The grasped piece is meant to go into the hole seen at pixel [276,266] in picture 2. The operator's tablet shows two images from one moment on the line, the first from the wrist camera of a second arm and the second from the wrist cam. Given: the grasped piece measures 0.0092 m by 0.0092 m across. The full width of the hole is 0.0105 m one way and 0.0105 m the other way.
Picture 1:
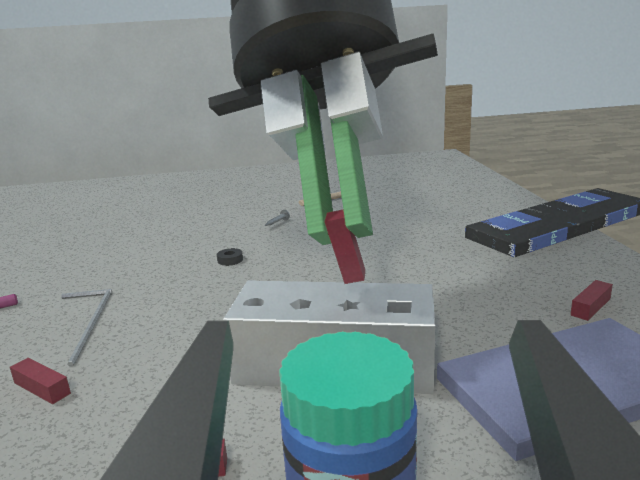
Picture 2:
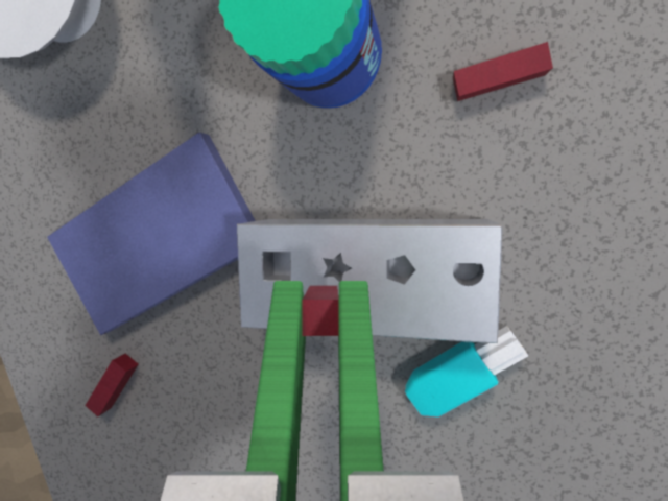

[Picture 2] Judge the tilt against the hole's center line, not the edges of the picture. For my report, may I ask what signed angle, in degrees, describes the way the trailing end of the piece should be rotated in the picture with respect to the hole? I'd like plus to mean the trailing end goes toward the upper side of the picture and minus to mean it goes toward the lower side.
-6°

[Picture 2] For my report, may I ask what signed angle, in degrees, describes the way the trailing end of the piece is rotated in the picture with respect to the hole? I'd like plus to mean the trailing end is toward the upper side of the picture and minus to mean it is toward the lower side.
+6°

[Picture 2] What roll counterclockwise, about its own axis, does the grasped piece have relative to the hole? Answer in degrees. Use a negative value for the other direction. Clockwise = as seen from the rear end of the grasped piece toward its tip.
0

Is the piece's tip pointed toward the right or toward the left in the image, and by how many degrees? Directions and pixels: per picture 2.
Toward the left, 13°

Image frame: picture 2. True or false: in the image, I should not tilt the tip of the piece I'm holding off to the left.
True

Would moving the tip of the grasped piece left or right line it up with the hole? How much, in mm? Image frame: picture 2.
20.0 mm left

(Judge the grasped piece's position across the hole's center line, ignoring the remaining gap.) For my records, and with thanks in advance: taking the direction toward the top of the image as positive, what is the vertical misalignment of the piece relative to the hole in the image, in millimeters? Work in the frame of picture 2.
-8.7 mm
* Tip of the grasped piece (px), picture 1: (355, 277)
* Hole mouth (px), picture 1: (399, 306)
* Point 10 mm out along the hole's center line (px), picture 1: (399, 286)
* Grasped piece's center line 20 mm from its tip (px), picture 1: (343, 239)
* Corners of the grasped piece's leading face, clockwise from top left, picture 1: (346, 273), (365, 270), (364, 280), (344, 284)
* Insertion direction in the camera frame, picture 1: [0.05, 0.93, 0.36]
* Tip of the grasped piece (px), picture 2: (323, 299)
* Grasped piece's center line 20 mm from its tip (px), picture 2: (321, 309)
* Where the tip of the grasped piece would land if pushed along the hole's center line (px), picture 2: (330, 292)
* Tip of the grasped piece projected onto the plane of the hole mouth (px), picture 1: (355, 296)
